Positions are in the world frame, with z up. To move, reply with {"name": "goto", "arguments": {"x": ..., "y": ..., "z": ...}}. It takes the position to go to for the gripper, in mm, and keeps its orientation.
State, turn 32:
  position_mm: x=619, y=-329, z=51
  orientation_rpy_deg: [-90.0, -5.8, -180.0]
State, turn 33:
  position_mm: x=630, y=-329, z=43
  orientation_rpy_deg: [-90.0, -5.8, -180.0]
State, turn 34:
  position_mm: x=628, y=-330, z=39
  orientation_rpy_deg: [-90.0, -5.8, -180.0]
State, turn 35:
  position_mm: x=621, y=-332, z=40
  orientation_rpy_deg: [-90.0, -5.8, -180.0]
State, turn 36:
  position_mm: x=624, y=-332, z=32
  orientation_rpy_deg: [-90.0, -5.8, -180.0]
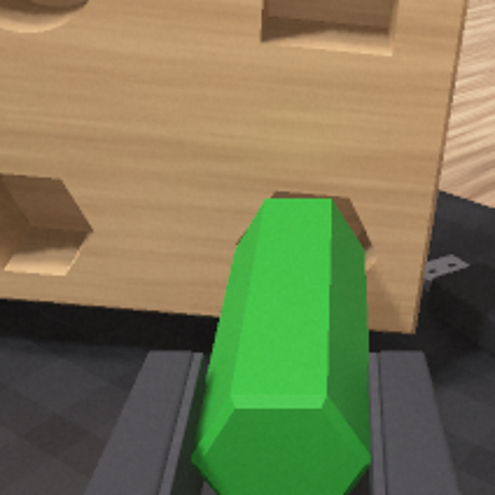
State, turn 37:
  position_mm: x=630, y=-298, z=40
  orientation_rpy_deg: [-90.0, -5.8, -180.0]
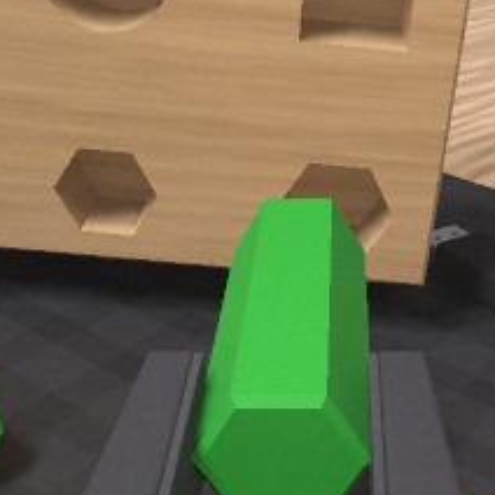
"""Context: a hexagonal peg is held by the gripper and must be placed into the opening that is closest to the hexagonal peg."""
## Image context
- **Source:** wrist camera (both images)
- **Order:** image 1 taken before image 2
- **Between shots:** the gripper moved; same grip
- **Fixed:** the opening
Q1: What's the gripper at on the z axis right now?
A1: 40 mm
